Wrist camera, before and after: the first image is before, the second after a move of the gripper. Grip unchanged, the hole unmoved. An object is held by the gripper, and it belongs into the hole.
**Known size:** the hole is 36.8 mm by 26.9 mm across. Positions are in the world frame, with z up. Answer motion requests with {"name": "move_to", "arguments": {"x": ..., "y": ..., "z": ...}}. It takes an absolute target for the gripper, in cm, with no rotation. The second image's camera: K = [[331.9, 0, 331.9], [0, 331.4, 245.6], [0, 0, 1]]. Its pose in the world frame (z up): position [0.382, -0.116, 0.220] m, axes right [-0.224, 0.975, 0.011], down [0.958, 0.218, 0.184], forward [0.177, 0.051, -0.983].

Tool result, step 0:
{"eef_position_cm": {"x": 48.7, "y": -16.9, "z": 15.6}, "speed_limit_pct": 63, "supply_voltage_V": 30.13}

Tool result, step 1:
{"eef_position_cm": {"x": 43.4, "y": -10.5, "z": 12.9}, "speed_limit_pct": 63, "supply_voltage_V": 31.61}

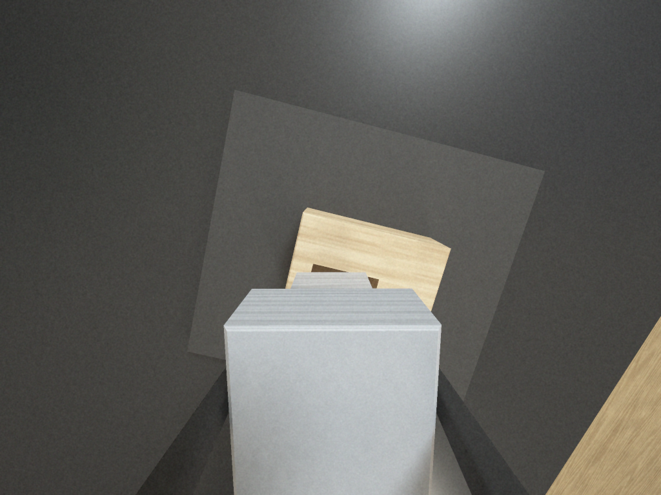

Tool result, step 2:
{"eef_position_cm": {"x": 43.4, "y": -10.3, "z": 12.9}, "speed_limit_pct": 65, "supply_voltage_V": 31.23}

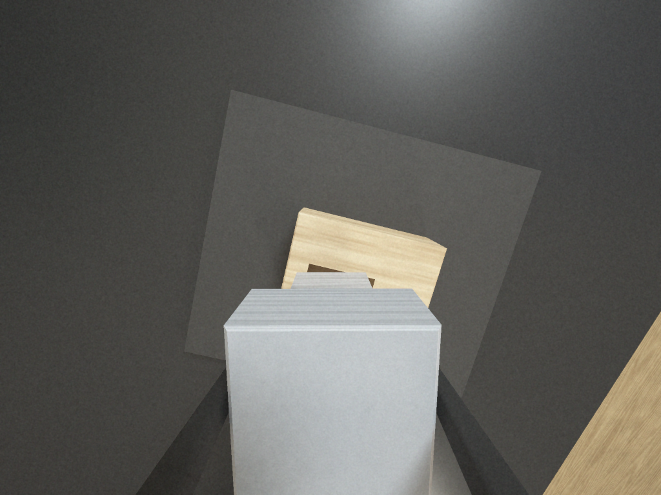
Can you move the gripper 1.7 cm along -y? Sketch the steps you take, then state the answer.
Now at {"x": 43.4, "y": -10.3, "z": 12.9}
Move by {"x": 0.0, "y": -1.7, "z": 0.0}
x: 43.4 + 0.0 = 43.4
y: -10.3 - 1.7 = -12.0
z: 12.9 + 0.0 = 12.9
Final answer: {"name": "move_to", "arguments": {"x": 43.4, "y": -12.0, "z": 12.9}}
